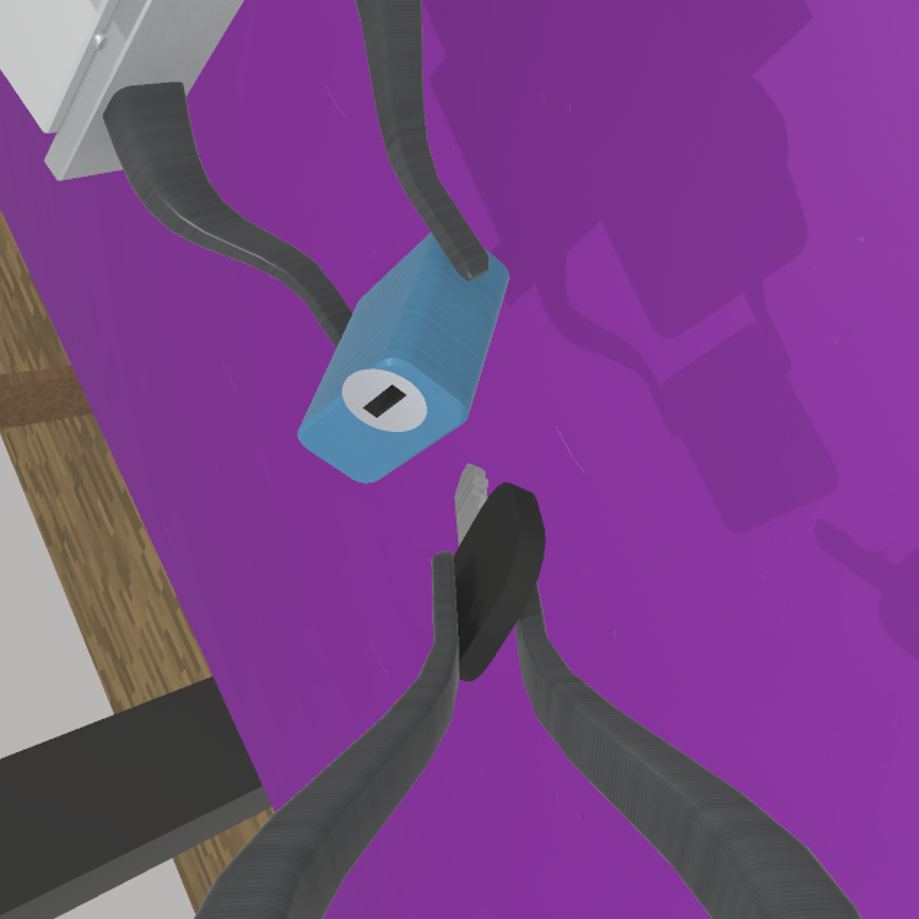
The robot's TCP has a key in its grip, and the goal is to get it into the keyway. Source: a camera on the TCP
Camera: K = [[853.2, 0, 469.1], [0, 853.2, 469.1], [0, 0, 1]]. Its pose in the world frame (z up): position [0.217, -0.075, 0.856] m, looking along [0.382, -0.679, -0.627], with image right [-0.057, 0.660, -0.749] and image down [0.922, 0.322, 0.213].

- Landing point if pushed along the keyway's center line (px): [473, 464]
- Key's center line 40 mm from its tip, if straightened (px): [411, 686]

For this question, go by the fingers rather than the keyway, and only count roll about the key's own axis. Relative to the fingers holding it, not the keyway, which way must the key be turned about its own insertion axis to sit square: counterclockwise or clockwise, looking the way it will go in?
Counterclockwise
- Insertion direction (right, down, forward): [0.21, -0.75, 0.62]

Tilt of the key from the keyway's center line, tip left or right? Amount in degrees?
Left, 8°

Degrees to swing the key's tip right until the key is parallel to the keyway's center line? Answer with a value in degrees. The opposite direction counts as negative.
8

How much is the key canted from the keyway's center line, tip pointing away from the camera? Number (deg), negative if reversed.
28

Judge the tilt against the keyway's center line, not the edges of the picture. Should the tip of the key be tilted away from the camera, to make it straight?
No
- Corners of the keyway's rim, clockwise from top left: [362, 407], [392, 384], [407, 395], [376, 418]
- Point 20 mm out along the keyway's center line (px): [347, 496]
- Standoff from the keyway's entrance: 1.6 mm
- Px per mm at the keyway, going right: 6.2

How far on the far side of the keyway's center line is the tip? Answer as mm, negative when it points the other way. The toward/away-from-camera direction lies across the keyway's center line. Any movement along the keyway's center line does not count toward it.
8.2

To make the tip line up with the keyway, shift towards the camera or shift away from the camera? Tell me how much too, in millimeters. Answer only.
Towards, 8.2 mm
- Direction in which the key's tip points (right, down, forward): [-0.06, -0.44, 0.90]

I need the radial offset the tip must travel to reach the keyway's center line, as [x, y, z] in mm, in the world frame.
[-11.4, -7.8, 13.3]
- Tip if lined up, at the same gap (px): [381, 408]
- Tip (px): [471, 471]

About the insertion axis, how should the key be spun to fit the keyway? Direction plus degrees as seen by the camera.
CW 15°

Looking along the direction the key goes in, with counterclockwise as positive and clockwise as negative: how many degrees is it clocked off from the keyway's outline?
15°
